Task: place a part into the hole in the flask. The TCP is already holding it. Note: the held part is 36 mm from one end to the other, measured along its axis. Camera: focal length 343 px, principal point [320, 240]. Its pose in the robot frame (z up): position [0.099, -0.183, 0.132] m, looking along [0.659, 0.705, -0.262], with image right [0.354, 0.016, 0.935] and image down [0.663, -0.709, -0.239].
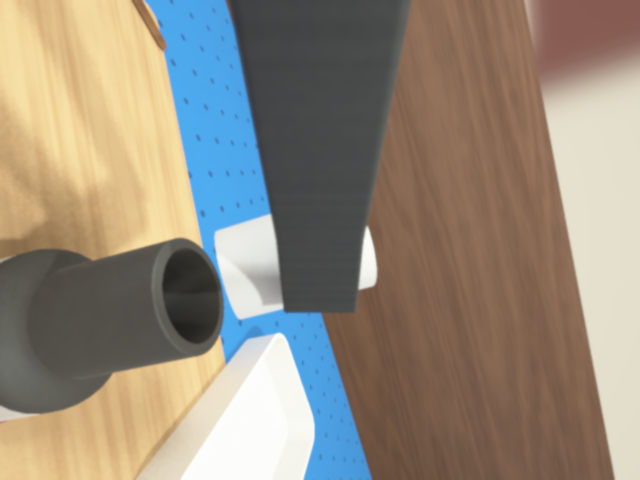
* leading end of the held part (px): [229, 274]
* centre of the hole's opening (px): [194, 294]
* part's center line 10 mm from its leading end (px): [266, 264]
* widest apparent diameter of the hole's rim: 97 px
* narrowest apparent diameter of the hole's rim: 55 px
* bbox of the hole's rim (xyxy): [162, 248, 219, 343]
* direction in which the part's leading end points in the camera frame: [-0.96, 0.27, -0.13]
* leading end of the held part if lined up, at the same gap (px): [235, 285]
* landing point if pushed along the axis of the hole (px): [187, 285]
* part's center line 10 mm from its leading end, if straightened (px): [264, 266]
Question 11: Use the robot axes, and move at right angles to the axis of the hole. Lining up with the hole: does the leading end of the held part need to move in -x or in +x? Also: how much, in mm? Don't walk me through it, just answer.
+x, 4 mm
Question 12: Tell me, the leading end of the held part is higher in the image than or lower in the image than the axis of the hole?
higher
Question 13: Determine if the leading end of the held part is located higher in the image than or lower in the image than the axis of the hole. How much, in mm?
higher, 3 mm
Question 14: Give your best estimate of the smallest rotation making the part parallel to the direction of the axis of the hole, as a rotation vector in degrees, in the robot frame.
[14, -11, 0]
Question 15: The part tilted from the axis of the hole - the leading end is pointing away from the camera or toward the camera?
toward
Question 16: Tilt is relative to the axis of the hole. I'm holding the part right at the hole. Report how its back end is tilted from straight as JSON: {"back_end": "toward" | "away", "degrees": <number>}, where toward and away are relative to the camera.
{"back_end": "away", "degrees": 18}
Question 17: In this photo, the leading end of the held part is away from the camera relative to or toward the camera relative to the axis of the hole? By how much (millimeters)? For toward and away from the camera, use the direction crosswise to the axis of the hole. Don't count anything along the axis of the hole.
toward, 3 mm
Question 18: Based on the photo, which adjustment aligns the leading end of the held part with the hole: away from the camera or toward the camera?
away
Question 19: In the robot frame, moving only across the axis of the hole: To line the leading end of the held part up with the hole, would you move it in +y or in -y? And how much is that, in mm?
0 mm
